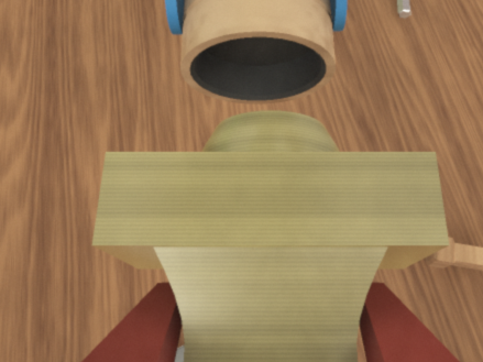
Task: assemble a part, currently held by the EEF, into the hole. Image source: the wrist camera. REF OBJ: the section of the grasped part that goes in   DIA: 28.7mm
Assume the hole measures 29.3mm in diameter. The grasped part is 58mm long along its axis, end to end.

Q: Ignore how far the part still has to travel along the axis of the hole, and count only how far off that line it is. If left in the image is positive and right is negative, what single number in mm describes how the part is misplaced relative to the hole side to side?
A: -2.5 mm

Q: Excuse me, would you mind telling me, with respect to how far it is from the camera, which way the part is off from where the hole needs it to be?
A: Too near the camera
